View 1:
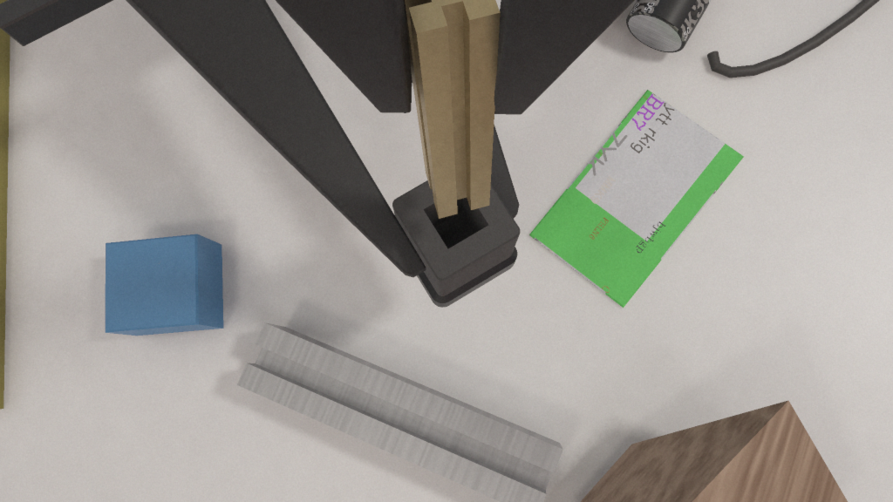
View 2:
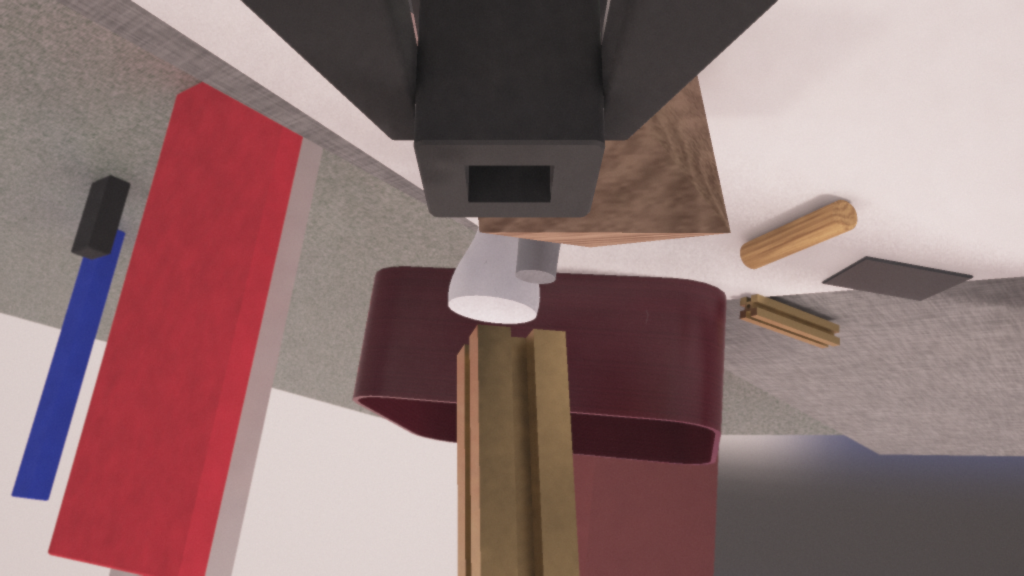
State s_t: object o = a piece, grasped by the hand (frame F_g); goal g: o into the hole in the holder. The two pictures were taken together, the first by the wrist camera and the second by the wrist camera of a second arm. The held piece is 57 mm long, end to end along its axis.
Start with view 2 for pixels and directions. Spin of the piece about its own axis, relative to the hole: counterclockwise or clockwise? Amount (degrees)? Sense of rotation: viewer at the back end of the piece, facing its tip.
Clockwise, 16°

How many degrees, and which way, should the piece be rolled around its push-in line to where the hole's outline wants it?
16° counterclockwise.

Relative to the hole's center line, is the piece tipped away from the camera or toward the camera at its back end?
Toward

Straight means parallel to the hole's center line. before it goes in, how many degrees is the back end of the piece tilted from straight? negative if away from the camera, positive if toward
+6°

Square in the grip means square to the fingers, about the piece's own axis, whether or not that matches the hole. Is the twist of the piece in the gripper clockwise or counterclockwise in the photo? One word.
counterclockwise

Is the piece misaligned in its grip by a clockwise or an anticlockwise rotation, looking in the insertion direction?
Anticlockwise

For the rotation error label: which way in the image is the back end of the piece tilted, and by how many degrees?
Right, 2°

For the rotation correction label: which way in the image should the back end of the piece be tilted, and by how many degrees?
Left, 2°
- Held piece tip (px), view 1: (457, 188)
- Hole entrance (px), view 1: (456, 217)
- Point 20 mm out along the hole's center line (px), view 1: (457, 189)
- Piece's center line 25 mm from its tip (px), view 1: (454, 124)
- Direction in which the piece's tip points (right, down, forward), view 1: [0.04, 0.33, 0.94]
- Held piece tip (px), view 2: (509, 343)
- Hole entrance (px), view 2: (509, 184)
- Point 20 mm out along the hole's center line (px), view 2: (509, 344)
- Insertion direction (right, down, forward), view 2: [0.00, -0.95, 0.31]
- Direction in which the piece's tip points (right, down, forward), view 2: [-0.03, -0.91, 0.41]
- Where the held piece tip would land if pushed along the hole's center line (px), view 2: (509, 184)
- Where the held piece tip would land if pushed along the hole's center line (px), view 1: (455, 216)
